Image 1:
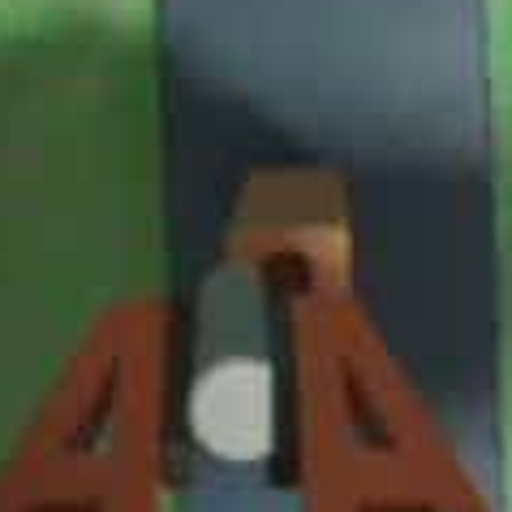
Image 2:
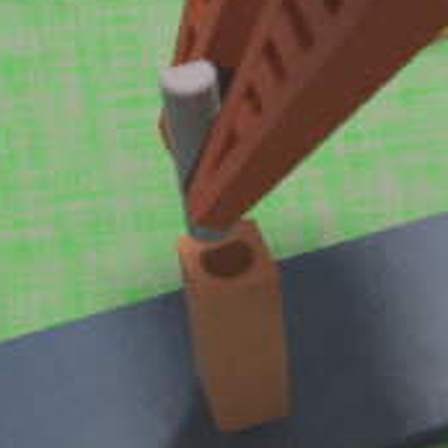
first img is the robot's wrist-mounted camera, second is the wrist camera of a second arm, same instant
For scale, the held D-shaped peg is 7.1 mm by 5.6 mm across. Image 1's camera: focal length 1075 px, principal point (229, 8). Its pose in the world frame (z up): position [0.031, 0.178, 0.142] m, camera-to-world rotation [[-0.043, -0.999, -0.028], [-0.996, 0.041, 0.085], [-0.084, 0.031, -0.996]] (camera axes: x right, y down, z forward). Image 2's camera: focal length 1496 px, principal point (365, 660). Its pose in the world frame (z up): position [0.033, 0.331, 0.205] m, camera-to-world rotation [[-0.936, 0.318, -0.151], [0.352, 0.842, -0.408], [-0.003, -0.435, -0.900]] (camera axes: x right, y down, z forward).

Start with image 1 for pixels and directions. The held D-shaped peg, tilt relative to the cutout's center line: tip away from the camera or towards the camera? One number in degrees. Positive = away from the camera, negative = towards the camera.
1

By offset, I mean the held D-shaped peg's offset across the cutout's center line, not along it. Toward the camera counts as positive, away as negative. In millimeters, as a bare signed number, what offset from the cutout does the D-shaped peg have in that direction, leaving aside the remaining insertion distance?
1.7

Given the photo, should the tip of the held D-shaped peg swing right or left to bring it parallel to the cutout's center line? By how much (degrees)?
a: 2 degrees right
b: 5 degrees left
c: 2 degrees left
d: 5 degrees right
d
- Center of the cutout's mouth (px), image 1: (289, 289)
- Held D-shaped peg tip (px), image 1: (237, 299)
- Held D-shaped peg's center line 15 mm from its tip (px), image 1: (239, 356)
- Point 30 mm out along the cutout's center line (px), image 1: (277, 406)
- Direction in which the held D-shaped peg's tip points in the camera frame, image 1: [0.00, -0.03, 1.00]
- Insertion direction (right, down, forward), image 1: [0.08, -0.03, 1.00]
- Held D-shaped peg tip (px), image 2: (211, 227)
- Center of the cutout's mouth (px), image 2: (227, 257)
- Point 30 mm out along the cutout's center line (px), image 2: (207, 101)
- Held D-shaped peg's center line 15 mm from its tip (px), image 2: (197, 141)
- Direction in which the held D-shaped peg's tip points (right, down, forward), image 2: [0.03, 0.50, 0.86]
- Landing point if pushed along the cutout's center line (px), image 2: (219, 283)
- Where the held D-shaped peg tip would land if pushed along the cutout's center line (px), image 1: (246, 264)
